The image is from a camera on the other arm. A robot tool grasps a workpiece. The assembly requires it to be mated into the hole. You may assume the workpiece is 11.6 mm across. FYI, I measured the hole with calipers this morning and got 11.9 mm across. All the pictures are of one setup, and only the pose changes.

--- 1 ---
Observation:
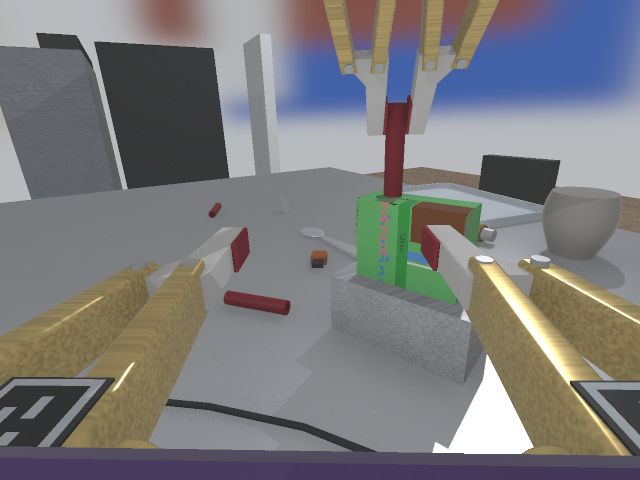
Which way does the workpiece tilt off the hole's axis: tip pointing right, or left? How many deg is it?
0 degrees
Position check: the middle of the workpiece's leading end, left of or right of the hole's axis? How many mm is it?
Right, 4.5 mm

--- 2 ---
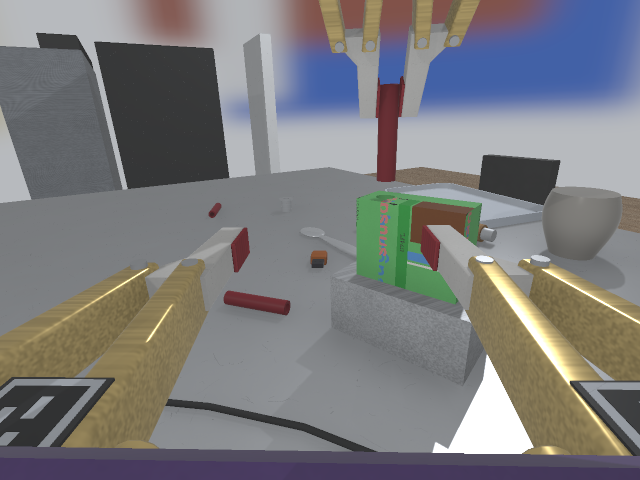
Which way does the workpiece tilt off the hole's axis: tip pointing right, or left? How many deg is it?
0 degrees
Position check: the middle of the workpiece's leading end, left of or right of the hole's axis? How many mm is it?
0.0 mm

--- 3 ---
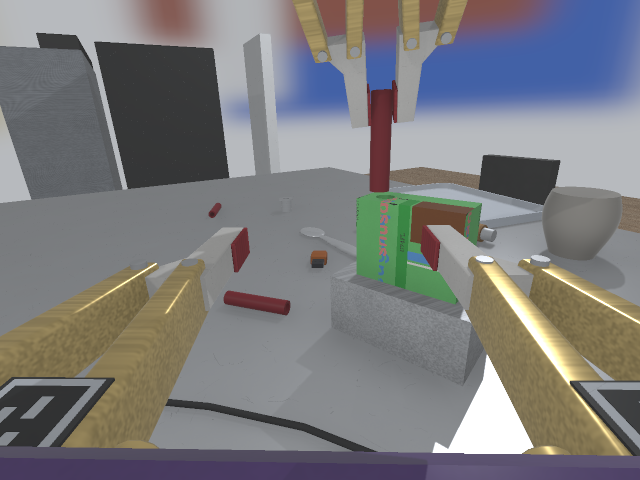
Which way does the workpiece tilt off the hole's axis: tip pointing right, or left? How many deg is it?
0 degrees
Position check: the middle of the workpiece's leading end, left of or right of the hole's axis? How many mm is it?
Left, 3.9 mm

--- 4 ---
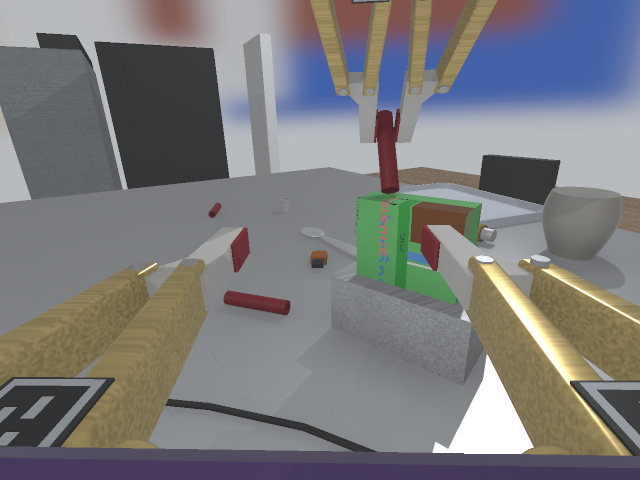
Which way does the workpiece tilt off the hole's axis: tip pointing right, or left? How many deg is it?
Right, 7 degrees
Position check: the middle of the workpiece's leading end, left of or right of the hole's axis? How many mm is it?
Right, 3.0 mm

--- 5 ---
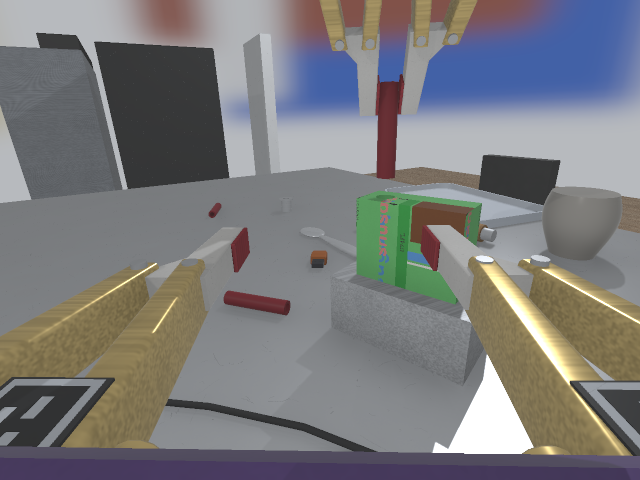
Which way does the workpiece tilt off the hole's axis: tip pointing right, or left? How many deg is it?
0 degrees
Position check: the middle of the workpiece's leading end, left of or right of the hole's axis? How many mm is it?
Left, 0.3 mm

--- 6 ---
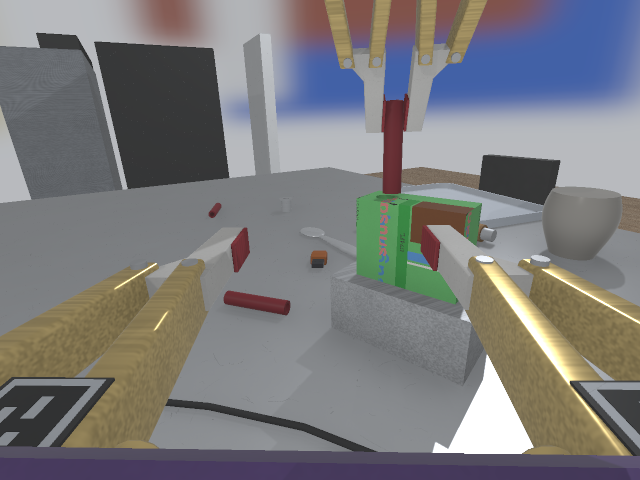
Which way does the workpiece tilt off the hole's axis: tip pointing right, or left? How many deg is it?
Right, 1 degree
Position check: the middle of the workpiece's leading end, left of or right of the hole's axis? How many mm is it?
Right, 3.9 mm

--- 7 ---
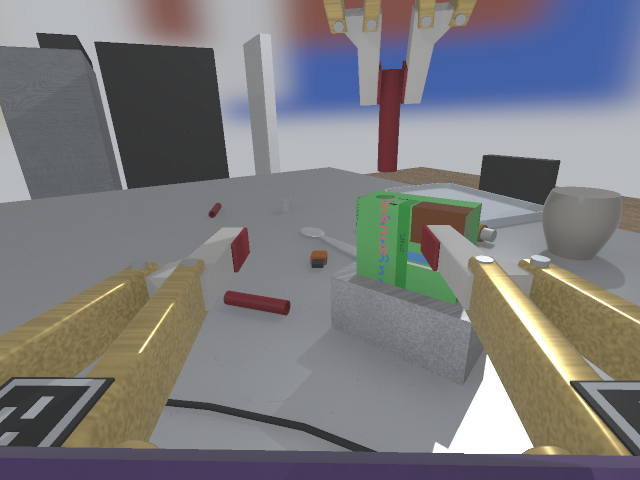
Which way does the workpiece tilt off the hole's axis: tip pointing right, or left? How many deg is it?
0 degrees
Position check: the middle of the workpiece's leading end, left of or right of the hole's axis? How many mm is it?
Right, 0.5 mm

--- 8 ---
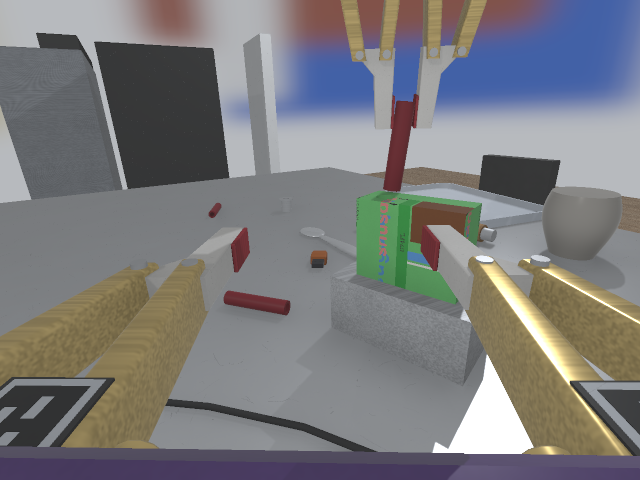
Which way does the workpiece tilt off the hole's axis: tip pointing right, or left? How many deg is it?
Left, 7 degrees
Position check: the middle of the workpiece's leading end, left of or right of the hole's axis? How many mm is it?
Right, 3.8 mm
